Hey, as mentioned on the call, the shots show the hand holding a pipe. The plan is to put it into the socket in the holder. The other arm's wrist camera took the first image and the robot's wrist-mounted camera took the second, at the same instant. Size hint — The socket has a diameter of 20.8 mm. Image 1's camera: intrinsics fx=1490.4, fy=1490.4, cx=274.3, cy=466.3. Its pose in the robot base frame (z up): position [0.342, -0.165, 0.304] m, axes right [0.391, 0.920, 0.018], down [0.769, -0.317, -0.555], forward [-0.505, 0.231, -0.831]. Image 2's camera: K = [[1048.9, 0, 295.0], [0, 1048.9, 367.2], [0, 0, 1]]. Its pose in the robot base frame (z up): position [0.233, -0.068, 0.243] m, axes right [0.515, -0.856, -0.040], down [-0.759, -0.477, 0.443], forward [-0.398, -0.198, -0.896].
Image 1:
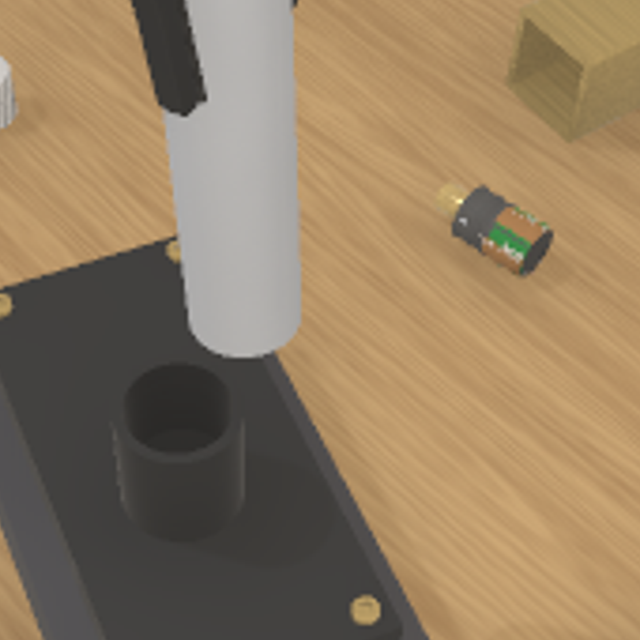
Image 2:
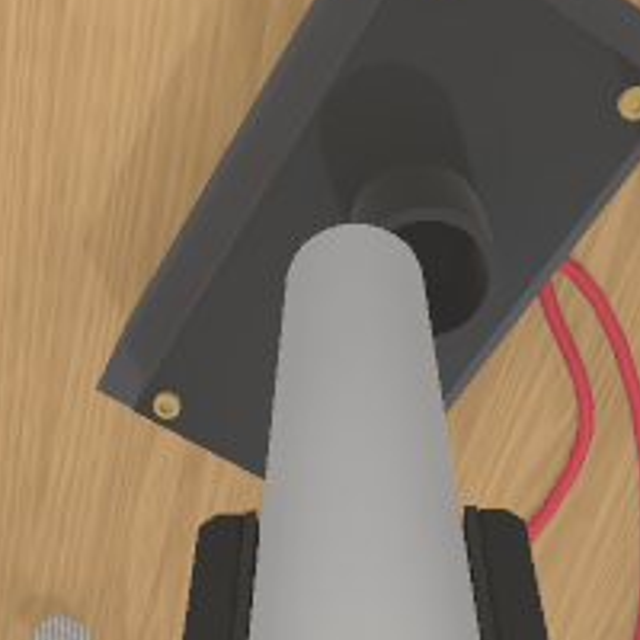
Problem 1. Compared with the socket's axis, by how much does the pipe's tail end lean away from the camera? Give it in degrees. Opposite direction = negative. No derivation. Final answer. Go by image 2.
4
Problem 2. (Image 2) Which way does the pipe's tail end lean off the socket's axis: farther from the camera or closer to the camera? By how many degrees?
4° farther
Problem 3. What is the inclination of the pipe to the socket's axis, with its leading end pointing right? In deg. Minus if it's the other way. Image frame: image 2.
0
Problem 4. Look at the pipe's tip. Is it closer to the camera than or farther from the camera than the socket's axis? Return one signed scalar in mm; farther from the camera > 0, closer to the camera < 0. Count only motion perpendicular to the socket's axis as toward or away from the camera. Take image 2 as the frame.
-8.2
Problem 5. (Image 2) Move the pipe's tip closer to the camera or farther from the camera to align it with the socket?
Farther
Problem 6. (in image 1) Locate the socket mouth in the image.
(177, 407)
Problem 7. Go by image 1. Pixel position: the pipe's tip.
(245, 314)
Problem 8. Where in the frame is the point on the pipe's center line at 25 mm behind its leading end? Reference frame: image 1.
(237, 212)
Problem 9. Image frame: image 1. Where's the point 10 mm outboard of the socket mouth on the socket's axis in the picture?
(175, 375)
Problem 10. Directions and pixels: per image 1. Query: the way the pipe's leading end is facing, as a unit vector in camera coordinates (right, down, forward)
[0.04, 0.58, 0.81]
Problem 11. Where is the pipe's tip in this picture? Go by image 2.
(354, 287)
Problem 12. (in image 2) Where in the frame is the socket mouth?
(426, 279)
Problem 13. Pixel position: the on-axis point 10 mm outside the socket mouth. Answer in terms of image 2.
(430, 303)
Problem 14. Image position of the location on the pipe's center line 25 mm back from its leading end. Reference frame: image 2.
(356, 373)
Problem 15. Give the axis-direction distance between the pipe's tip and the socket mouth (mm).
20.0
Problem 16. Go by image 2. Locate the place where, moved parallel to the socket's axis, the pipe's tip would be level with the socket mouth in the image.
(353, 242)
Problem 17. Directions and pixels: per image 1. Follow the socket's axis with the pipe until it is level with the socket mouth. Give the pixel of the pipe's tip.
(245, 382)
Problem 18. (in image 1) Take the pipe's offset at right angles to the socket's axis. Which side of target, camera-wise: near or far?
Far.
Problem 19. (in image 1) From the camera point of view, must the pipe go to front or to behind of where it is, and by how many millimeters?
To front, 5.6 mm
